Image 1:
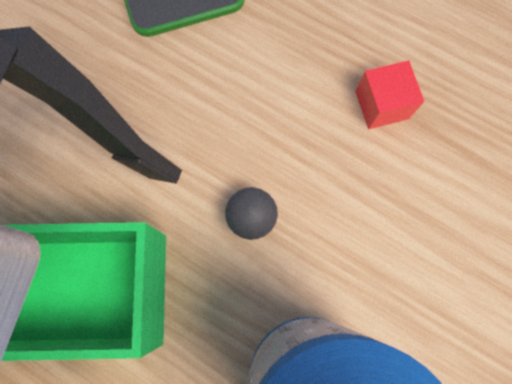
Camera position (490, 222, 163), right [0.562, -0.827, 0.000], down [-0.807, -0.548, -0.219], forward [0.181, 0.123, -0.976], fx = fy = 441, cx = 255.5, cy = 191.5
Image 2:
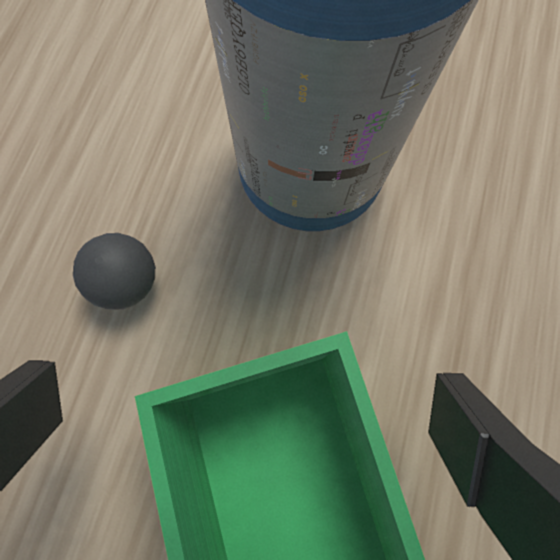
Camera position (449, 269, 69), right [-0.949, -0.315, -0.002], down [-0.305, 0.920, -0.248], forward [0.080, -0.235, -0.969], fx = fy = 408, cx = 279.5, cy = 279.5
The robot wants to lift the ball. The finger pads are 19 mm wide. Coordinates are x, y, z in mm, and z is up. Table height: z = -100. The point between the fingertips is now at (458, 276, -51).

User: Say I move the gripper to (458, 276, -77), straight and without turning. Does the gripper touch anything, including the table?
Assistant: No.
